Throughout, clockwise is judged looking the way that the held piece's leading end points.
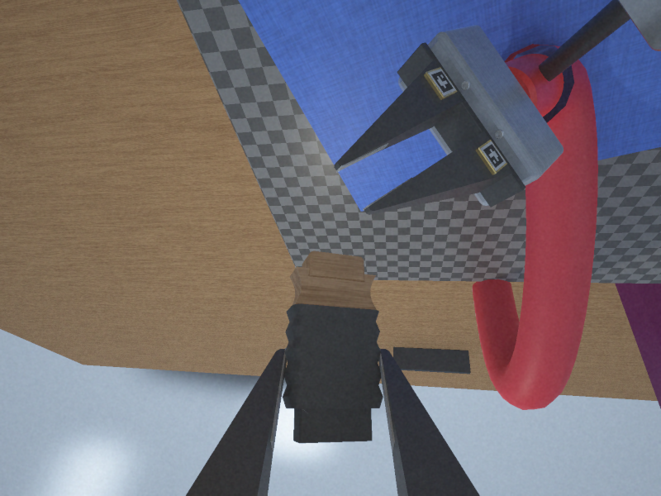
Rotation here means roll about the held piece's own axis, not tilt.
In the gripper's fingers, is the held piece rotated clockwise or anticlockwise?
clockwise
